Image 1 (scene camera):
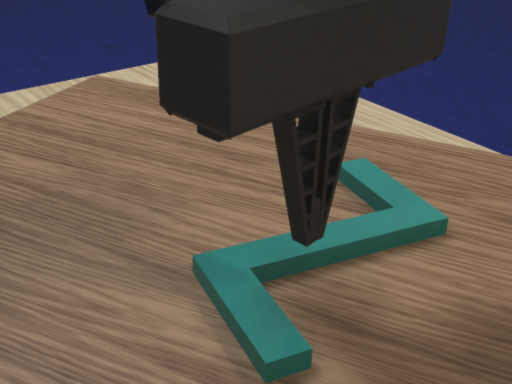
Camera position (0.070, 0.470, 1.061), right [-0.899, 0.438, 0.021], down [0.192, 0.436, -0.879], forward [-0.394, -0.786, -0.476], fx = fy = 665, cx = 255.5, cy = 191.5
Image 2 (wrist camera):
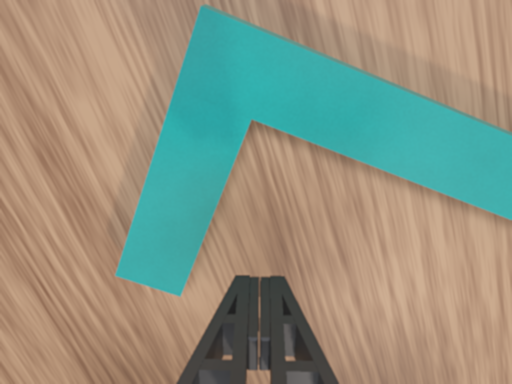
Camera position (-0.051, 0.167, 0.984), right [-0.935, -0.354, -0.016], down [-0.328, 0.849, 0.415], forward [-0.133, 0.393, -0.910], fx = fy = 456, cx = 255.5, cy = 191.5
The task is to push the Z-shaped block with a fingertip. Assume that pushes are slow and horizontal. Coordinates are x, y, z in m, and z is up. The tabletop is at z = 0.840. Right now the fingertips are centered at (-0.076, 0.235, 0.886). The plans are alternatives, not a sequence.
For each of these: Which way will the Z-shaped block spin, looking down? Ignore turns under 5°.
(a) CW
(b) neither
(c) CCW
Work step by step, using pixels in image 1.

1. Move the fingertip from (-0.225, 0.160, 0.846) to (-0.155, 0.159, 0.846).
Center of mass: (326, 244)
Path: (436, 187) to (351, 207)
Looking along the push, its line passes 0.032 m right of the center of mass.
Pushing on the right turns it counterclockwise.
Answer: c

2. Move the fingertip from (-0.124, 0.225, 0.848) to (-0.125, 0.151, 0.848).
Center of mass: (326, 244)
Path: (370, 269) to (305, 208)
Looking along the push, its line passes 0.007 m right of the center of mass.
Pushing on the right turns it counterclockwise.
Answer: c

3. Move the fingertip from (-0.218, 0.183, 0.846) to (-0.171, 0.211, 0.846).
Center of mass: (326, 244)
Path: (451, 205) to (419, 241)
Looking along the push, its line passes 0.044 m left of the center of mass.
Pushing on the left turns it clockwise.
Answer: a

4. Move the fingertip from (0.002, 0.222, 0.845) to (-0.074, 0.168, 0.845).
Center of mass: (326, 244)
Path: (151, 332) to (245, 243)
Looking along the push, its line passes 0.043 m left of the center of mass.
Pushing on the left turns it clockwise.
Answer: a

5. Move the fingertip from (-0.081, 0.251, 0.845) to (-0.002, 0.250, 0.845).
Center of mass: (326, 244)
Path: (327, 321) to (177, 367)
Looking along the push, its line passes 0.061 m left of the center of mass.
Pushing on the left turns it clockwise.
Answer: a

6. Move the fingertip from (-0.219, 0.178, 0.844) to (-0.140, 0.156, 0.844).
Center of mass: (326, 244)
Path: (446, 203) to (328, 211)
Looking along the push, its line passes 0.040 m right of the center of mass.
Pushing on the right turns it counterclockwise.
Answer: c

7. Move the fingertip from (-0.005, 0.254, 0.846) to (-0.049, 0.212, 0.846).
Center of mass: (326, 244)
Path: (187, 369) to (236, 293)
Looking along the push, its line passes 0.032 m left of the center of mass.
The fingertip meets that side 45° from head-on, so it slides along it, and the force ends up near the center of mass.
Answer: b

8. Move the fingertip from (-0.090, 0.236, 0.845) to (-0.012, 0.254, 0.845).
Center of mass: (326, 244)
Path: (326, 300) to (201, 365)
Looking along the push, its line passes 0.038 m left of the center of mass.
Pushing on the left turns it clockwise.
Answer: a
